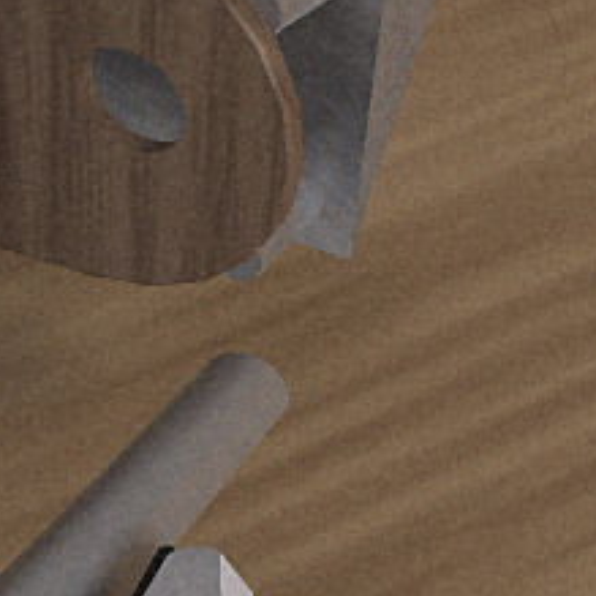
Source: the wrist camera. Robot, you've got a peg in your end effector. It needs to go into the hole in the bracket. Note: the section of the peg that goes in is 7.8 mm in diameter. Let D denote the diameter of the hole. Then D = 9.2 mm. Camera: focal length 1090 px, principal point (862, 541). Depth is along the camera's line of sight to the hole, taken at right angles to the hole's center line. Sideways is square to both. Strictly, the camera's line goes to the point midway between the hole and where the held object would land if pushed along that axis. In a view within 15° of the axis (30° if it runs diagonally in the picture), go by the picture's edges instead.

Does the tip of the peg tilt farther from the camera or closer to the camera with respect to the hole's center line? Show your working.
Tip at (247, 386)
30 mm back along its center line: (67, 587)
If it were straight, that would be at (85, 585)
The difference has a component of 12.1 px farther from the camera
At about 9.59 px/mm, that's 12.1 / 9.59 = 1.3 mm
Its rear end leans asin(1.3 / 30) = 2° that way, so its tip points closer to the camera
Answer: Closer
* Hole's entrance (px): (130, 101)
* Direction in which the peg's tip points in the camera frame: [0.02, -0.62, 0.78]
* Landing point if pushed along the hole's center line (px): (283, 343)
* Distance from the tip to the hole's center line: 25.2 mm
